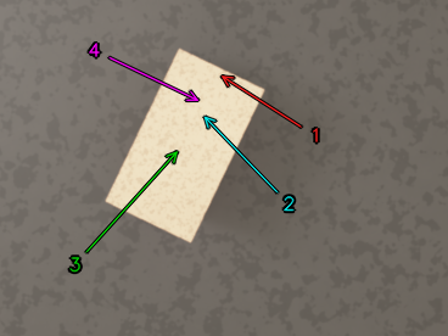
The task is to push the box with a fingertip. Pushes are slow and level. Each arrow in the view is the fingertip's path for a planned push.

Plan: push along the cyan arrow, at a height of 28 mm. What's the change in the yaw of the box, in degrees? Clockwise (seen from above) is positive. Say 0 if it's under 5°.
-29
